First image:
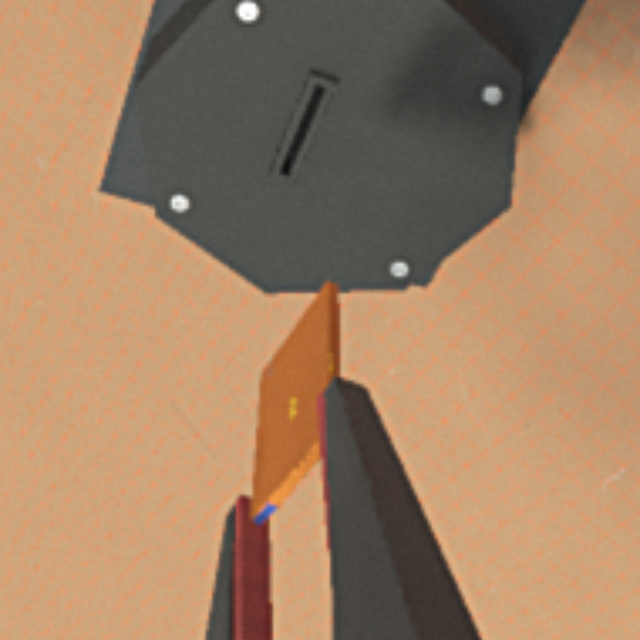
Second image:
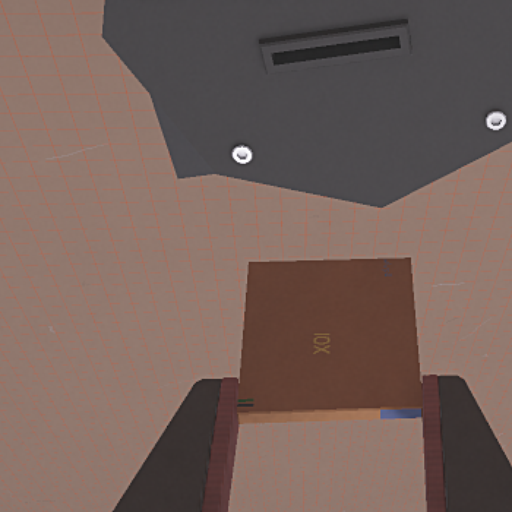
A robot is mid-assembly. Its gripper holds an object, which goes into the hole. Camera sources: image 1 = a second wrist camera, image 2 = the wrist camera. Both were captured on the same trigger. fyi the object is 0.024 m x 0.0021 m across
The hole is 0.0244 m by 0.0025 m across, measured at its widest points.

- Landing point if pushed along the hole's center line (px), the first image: [302, 131]
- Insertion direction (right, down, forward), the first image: [0.06, -0.65, 0.76]
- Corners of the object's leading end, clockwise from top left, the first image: [327, 280], [339, 285], [271, 376], [260, 372]
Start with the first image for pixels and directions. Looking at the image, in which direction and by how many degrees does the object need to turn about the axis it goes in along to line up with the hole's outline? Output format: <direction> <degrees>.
counterclockwise 8
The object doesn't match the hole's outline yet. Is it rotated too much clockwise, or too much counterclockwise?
It's rotated too much clockwise.
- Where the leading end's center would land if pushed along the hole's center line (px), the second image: [335, 50]
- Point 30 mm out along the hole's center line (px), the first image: [300, 209]
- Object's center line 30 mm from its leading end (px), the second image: [330, 405]
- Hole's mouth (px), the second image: [335, 50]
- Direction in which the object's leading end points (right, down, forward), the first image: [0.07, -0.66, 0.75]
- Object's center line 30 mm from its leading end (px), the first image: [293, 471]
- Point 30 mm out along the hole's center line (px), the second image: [333, 136]
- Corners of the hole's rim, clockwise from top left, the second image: [270, 53], [399, 35], [400, 47], [273, 65]
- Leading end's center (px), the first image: [298, 330]
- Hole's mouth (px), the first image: [302, 131]
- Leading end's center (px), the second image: [330, 264]
